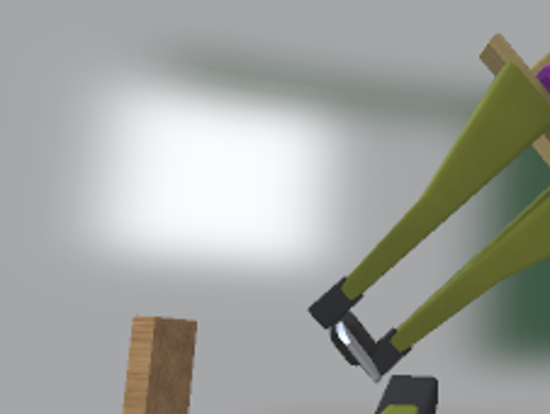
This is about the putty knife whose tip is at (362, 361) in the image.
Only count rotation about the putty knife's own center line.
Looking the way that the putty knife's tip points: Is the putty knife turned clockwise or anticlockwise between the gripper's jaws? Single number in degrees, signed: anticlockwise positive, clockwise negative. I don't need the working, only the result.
5
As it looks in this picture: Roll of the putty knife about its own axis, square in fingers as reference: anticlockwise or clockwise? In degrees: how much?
clockwise, 5°
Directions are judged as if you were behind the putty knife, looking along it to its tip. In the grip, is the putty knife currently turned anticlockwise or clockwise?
anticlockwise
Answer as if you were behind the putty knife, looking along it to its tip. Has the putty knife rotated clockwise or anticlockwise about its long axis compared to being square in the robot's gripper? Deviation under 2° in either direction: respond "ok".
anticlockwise
